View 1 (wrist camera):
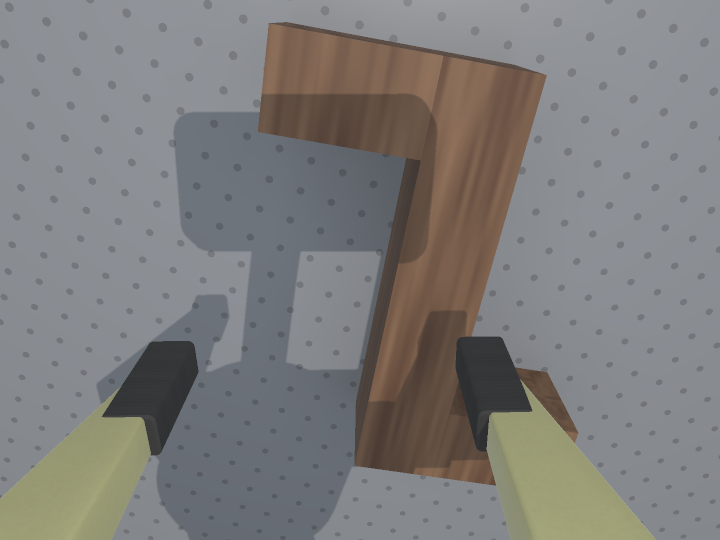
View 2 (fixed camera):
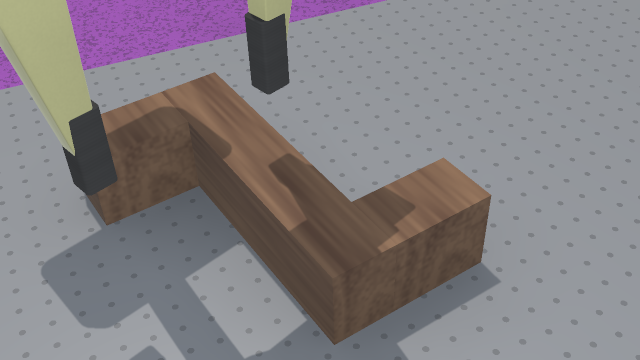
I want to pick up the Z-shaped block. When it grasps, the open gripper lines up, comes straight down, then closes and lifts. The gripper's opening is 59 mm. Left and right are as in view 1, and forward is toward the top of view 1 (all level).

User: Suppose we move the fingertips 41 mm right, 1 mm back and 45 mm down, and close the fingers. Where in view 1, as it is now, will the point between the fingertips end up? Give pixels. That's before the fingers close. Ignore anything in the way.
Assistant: [472, 279]

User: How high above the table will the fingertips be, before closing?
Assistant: 17 mm

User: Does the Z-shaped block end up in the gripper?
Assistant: Yes.

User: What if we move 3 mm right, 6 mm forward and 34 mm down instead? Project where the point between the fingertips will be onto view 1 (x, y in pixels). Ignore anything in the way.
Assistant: [343, 273]

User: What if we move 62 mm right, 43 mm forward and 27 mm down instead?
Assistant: [585, 141]

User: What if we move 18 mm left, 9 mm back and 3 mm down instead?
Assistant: [250, 382]

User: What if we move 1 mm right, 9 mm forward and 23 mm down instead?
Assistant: [335, 277]

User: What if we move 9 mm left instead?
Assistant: [284, 355]

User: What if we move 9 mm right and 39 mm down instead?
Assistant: [366, 282]

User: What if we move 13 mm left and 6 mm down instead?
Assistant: [273, 342]
